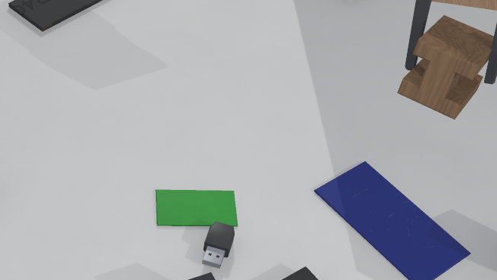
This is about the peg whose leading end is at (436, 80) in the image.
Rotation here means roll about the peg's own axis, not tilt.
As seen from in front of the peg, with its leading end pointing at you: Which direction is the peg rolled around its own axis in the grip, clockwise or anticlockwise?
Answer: clockwise
